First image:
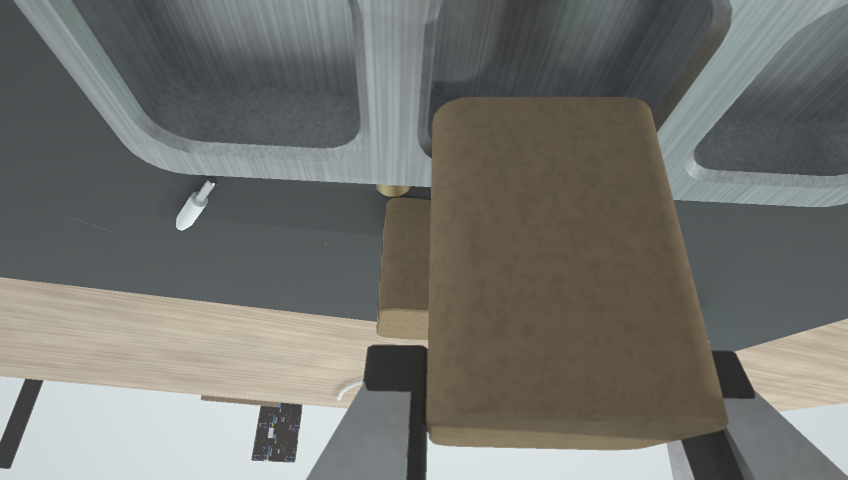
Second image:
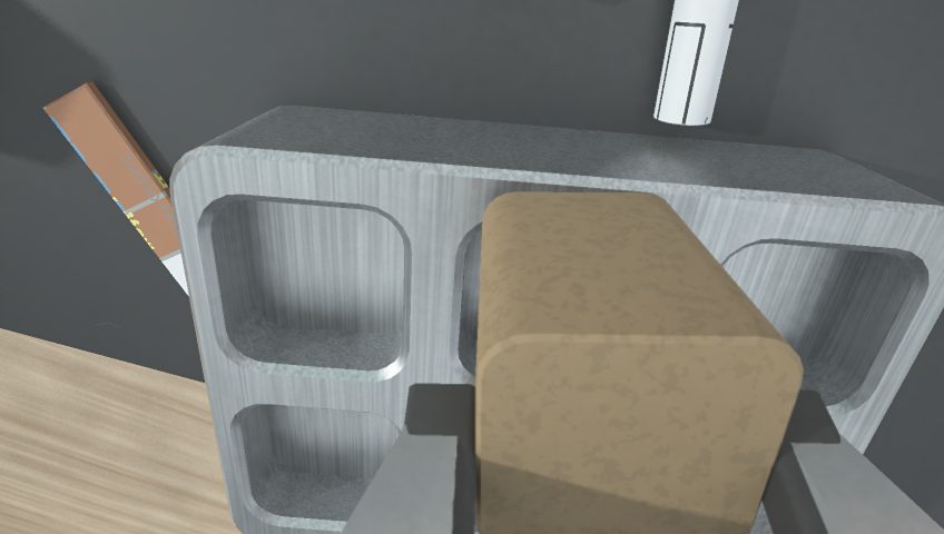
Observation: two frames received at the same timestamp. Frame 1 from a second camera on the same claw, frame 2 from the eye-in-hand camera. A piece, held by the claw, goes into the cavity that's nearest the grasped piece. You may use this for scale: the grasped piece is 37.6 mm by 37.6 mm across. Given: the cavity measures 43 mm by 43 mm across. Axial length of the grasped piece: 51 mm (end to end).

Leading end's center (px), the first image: [527, 163]
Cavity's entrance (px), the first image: [550, 95]
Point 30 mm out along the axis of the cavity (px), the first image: [569, 243]
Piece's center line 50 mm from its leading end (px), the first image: [552, 432]
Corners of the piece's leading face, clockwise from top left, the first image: [436, 96], [657, 97], [594, 212], [436, 210]
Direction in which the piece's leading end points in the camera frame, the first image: [0.02, -0.89, 0.46]
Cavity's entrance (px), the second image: [553, 316]
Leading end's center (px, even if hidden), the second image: [571, 277]
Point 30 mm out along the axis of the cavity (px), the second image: [570, 403]
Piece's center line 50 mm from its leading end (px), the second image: [623, 458]
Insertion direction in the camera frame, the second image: [0.03, -0.45, 0.89]
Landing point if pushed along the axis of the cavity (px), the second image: [568, 265]
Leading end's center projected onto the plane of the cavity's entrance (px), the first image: [525, 141]
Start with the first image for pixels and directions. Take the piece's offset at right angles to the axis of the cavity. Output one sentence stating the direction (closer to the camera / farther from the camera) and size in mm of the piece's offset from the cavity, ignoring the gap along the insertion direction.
The piece is 12.0 mm farther from the camera.
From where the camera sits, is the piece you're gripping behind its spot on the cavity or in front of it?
Behind
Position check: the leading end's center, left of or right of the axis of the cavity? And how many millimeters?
Left, 5.5 mm
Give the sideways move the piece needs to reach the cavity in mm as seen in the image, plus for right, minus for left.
+5.5 mm
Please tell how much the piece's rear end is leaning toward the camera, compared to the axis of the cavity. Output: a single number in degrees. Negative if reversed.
0
